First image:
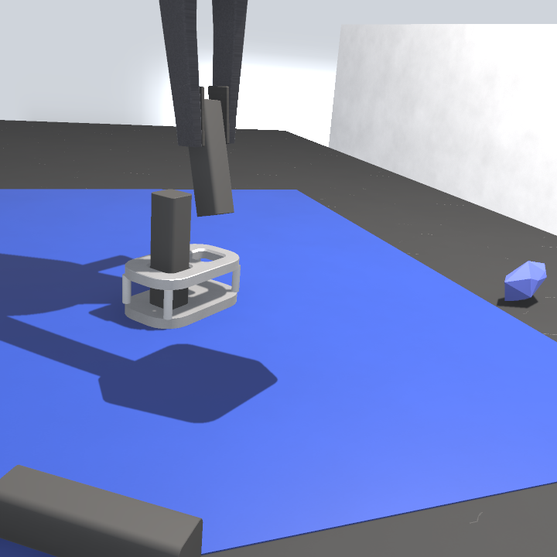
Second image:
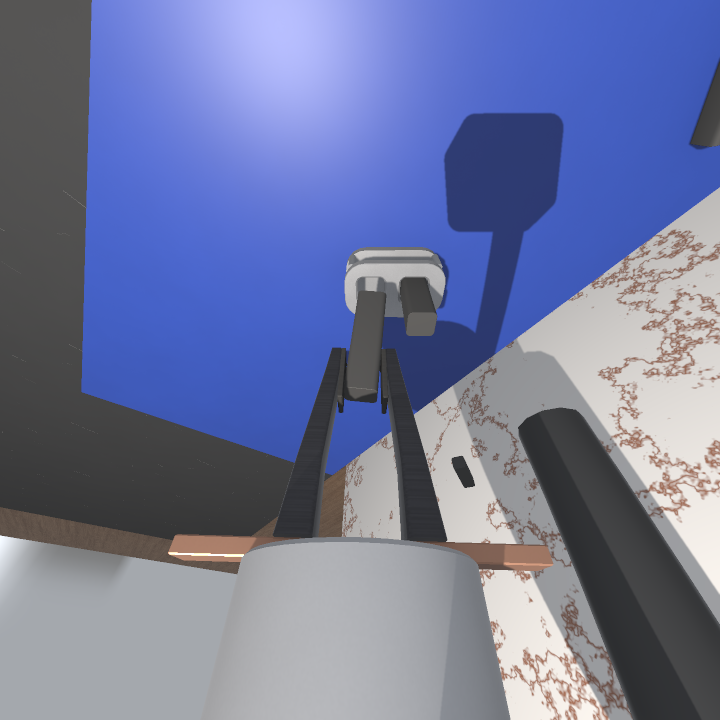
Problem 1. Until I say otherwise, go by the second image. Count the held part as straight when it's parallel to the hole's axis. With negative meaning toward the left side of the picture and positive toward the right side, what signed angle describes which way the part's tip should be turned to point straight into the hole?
-6°
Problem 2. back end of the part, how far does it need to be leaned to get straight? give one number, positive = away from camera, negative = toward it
-17°
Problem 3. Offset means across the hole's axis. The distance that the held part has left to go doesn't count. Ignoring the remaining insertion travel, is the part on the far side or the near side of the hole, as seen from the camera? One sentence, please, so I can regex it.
It is on the near side.
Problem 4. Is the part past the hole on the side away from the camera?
No
